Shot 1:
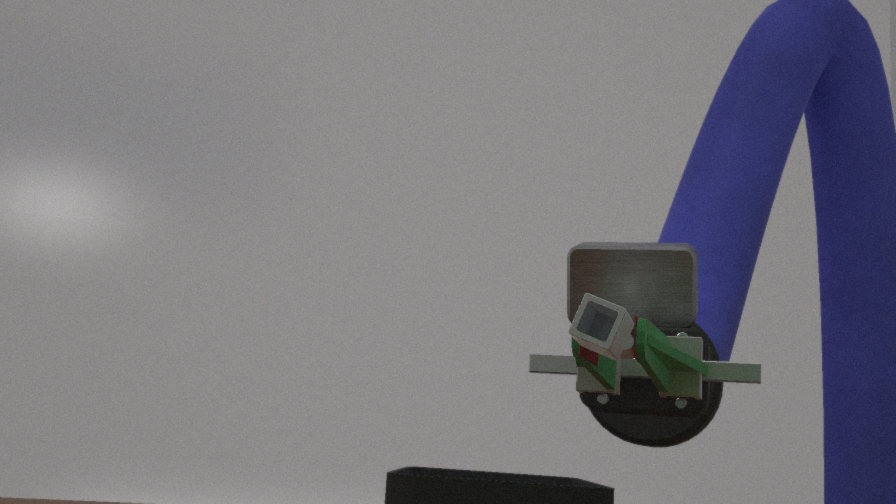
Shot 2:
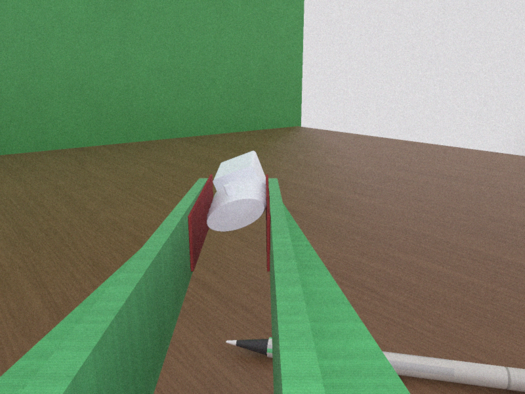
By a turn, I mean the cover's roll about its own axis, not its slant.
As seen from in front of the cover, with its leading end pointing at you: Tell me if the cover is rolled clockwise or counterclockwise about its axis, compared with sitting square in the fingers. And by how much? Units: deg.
Clockwise, 21°

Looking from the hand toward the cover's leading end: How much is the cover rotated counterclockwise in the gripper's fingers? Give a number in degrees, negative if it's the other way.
21

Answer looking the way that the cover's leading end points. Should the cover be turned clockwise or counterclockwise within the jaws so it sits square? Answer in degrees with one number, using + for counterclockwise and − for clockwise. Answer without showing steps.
-21

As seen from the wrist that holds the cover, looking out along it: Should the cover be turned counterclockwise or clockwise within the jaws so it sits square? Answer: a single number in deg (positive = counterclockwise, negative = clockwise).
-21
